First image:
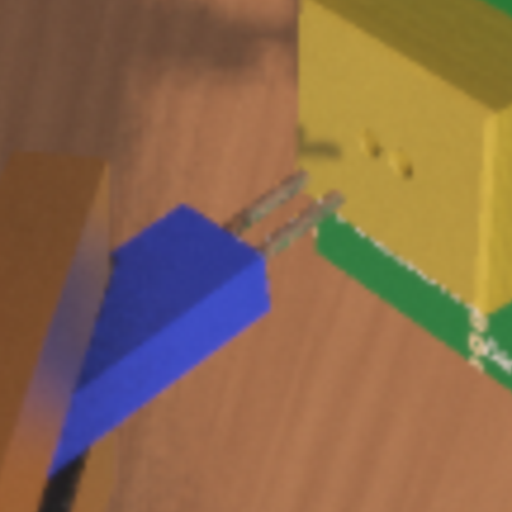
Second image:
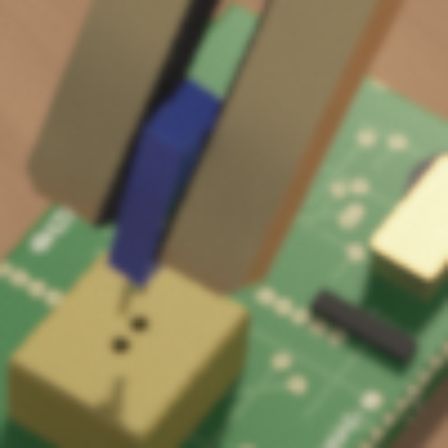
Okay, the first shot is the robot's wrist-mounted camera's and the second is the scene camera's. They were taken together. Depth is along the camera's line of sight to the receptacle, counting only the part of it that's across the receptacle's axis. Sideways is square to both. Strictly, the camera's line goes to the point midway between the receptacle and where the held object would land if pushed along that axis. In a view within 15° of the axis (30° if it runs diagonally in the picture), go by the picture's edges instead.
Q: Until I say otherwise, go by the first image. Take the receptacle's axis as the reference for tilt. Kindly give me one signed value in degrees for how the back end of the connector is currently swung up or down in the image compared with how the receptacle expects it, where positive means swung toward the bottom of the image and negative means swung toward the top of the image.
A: +7°
